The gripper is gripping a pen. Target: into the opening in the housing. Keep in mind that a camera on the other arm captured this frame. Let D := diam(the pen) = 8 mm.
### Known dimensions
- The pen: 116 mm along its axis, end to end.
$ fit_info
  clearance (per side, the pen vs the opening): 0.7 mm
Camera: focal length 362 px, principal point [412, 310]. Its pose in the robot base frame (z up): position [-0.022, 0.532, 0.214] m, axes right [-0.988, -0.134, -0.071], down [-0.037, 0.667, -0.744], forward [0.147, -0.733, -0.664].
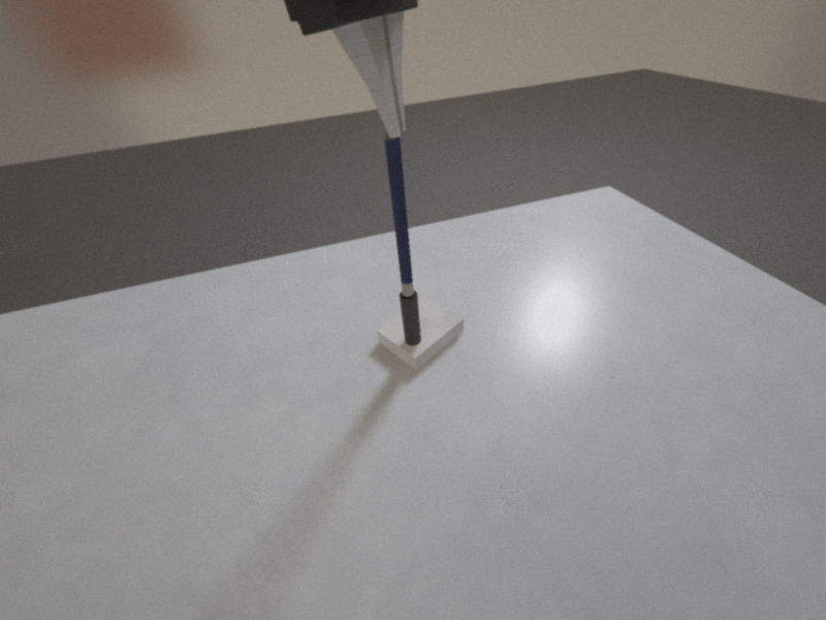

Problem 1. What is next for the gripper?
It's lined up and straight, so slide it straight in.
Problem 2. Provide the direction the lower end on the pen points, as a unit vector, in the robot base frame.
[0.00, 0.00, -1.00]
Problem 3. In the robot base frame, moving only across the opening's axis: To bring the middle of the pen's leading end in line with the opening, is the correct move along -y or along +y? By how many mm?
0.3 mm +y
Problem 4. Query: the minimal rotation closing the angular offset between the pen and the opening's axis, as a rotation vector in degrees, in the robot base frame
[0, 0, 0]
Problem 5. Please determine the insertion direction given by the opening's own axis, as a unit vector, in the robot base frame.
[0.00, 0.00, -1.00]
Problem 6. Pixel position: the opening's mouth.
[408, 294]
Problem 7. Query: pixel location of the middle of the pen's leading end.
[408, 293]
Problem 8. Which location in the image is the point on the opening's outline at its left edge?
[401, 295]
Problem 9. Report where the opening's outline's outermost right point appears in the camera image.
[415, 293]
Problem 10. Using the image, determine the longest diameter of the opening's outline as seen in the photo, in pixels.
14
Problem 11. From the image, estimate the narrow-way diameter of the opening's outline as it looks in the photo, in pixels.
9
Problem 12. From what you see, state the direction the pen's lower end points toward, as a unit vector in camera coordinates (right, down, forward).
[0.07, 0.74, 0.66]
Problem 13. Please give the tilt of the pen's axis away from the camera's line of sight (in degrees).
51
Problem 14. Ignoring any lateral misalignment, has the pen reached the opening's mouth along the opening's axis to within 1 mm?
yes
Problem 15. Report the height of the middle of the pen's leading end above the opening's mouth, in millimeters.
0.2
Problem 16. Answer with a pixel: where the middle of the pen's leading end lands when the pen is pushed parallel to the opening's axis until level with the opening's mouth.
[408, 294]
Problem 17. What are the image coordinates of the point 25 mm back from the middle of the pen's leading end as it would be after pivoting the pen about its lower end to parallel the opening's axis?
[405, 263]
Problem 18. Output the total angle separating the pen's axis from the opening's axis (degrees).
0
